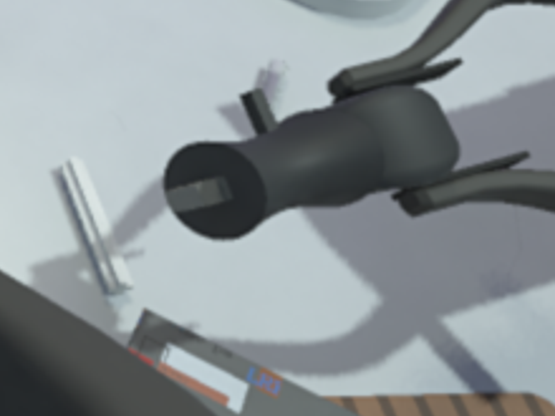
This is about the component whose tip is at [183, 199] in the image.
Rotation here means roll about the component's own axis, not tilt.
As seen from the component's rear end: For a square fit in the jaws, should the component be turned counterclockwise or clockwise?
Clockwise
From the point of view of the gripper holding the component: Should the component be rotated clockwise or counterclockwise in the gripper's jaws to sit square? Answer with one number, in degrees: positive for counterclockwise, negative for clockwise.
-12
